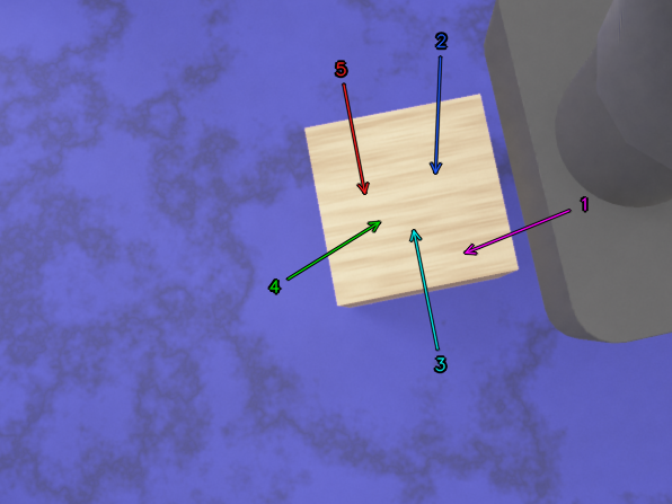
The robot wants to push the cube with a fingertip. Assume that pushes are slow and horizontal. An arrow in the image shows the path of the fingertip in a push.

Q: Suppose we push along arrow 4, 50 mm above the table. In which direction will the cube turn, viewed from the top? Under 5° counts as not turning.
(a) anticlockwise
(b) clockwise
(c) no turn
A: c
